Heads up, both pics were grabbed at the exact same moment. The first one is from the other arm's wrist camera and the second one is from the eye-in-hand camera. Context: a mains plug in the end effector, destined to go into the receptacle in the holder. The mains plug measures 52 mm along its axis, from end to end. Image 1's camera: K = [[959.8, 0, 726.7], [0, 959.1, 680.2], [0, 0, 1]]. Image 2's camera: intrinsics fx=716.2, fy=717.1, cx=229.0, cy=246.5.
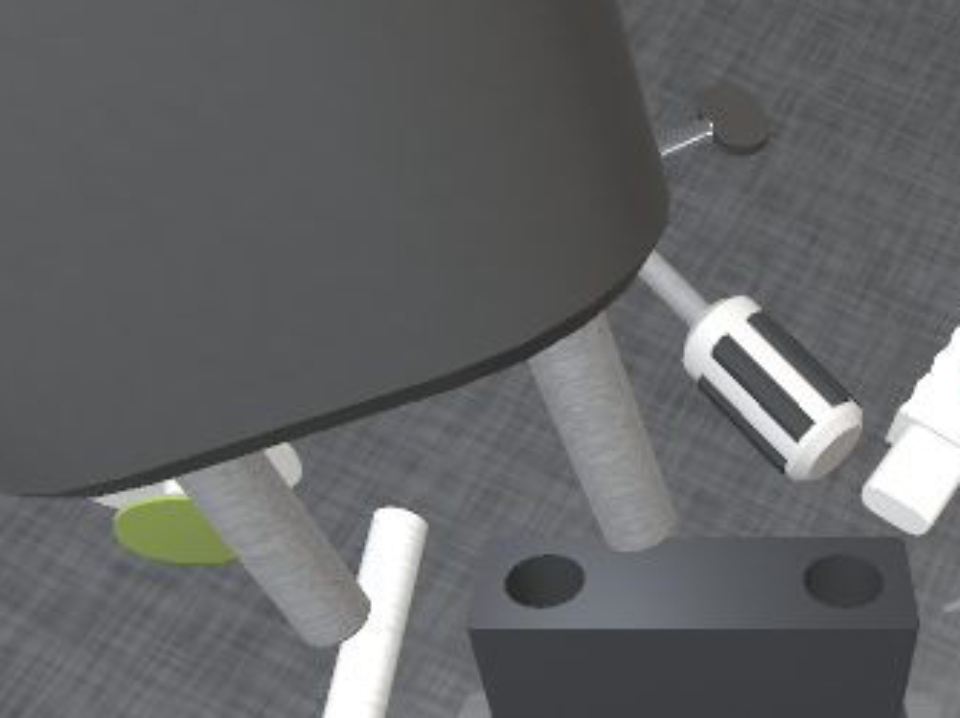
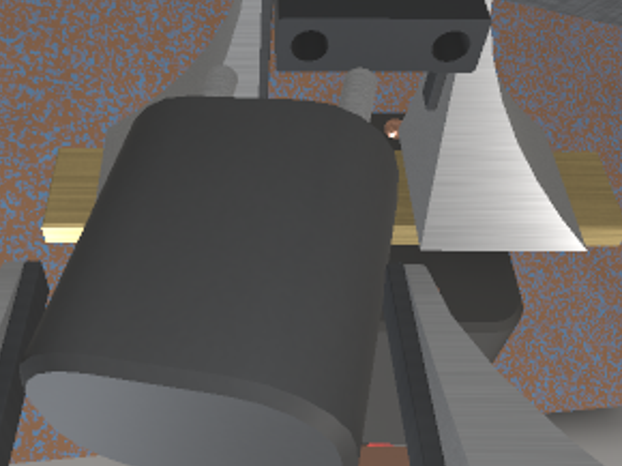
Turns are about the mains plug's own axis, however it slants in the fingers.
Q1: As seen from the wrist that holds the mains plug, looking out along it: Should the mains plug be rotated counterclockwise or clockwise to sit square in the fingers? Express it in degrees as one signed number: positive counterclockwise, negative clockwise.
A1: -10

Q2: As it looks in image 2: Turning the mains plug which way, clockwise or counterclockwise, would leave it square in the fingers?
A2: Clockwise
